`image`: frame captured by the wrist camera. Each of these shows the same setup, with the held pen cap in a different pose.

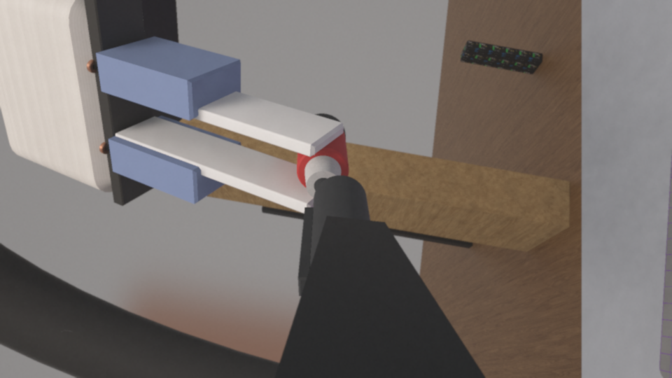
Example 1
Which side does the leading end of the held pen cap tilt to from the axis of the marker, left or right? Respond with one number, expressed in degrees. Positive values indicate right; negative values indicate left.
1
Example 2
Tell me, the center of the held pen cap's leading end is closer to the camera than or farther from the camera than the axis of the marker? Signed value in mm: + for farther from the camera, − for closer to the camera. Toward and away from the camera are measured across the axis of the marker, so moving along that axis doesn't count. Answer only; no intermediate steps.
1
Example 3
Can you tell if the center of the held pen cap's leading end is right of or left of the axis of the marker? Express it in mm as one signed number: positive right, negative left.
5
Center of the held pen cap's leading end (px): (340, 199)
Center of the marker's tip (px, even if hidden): (323, 196)
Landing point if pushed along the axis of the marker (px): (339, 197)

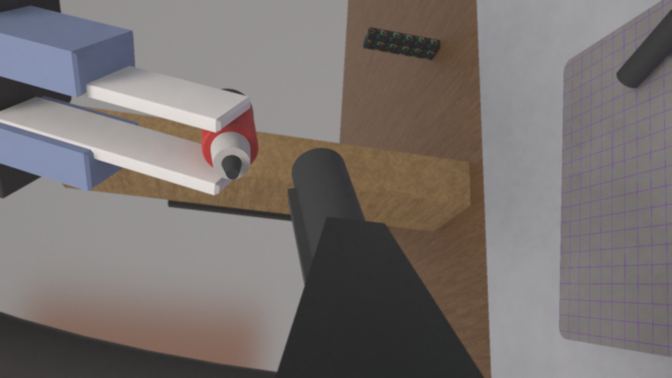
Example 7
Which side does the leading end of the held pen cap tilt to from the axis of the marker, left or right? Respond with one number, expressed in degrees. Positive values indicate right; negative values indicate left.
1
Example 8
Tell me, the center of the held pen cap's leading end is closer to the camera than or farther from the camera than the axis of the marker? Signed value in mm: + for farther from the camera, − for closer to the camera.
4
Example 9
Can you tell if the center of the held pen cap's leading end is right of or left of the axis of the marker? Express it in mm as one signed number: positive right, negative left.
25
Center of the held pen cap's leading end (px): (318, 170)
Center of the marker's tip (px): (232, 174)
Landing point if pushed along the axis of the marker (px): (318, 169)

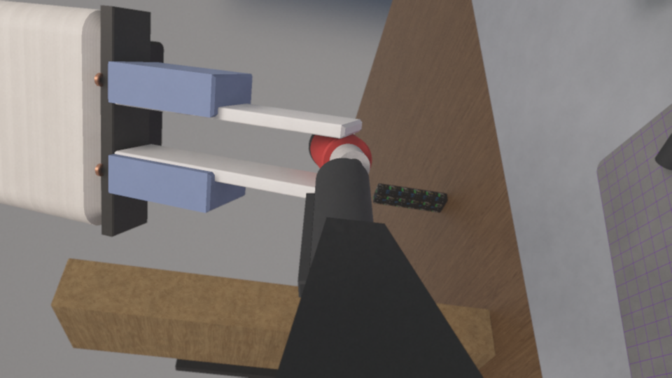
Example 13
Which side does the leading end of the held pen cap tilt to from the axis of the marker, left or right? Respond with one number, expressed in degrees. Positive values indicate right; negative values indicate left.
11
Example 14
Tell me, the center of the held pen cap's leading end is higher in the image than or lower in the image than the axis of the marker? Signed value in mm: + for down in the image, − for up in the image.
2
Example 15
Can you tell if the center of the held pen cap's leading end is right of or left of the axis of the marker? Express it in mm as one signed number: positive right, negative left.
-6
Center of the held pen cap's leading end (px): (342, 181)
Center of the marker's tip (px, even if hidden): (358, 172)
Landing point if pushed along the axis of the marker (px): (340, 178)

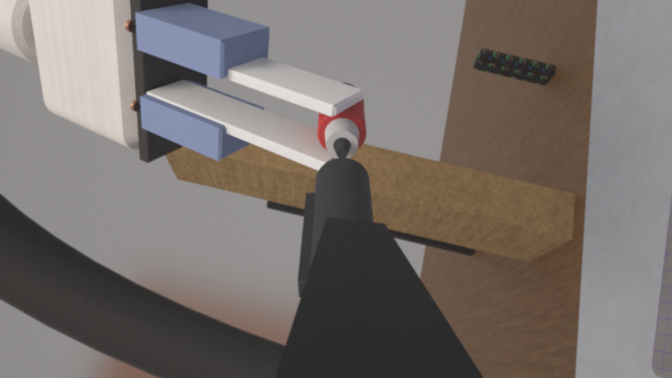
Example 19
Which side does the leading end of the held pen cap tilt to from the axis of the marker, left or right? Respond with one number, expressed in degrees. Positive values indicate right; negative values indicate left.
0
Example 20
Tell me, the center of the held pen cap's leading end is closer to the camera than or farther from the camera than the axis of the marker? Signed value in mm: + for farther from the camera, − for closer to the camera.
0
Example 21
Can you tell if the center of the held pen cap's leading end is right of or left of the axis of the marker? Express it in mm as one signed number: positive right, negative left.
0
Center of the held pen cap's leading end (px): (342, 181)
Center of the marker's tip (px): (342, 153)
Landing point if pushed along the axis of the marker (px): (342, 153)

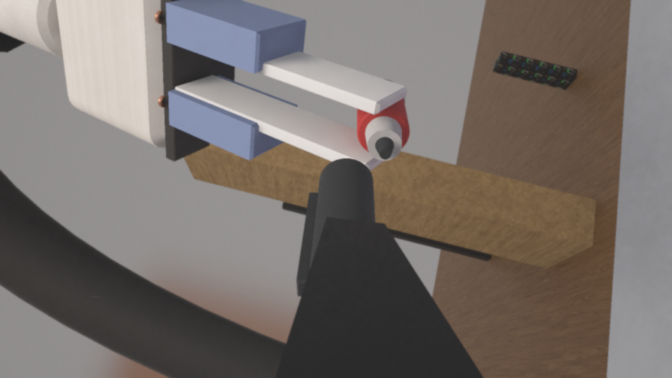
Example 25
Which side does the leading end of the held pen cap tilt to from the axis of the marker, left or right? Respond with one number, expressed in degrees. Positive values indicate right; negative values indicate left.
0
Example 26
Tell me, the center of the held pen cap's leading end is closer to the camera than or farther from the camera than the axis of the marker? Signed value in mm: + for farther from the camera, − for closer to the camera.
5
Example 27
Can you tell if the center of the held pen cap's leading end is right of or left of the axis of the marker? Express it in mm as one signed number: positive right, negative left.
-12
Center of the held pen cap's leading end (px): (346, 181)
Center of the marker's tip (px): (385, 154)
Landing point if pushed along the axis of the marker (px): (346, 170)

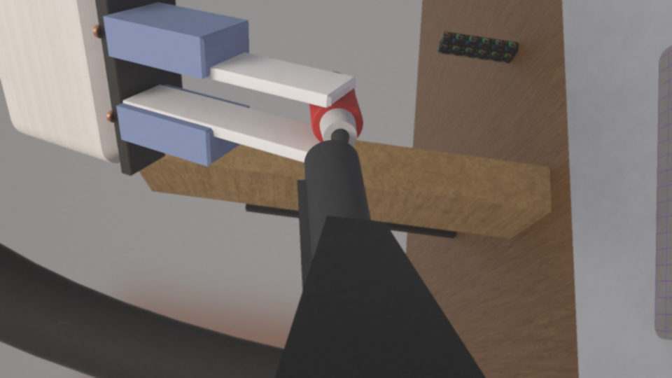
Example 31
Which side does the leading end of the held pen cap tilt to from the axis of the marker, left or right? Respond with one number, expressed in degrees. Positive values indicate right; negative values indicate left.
1
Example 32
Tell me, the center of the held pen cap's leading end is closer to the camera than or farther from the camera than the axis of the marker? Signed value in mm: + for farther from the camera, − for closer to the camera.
-1
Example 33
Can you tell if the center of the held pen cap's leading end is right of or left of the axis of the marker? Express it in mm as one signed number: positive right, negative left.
-4
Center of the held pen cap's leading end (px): (331, 161)
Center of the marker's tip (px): (341, 145)
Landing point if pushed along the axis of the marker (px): (328, 145)

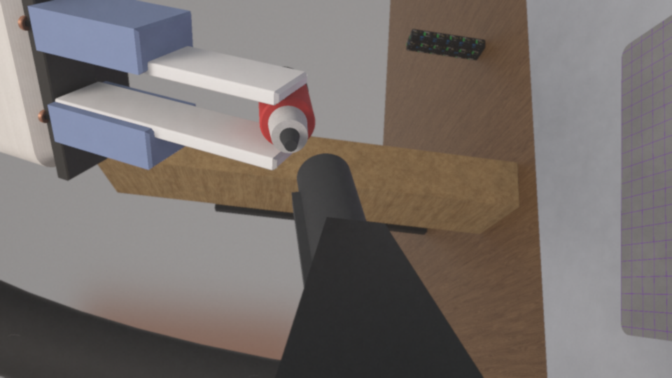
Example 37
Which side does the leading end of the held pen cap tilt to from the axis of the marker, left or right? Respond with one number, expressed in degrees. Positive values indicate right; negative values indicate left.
0
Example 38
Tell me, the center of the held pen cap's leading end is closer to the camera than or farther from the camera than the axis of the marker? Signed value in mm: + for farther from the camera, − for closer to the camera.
12
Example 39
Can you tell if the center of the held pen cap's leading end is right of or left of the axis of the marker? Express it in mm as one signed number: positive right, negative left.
8
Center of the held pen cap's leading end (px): (323, 176)
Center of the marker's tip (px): (291, 146)
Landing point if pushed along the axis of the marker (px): (323, 175)
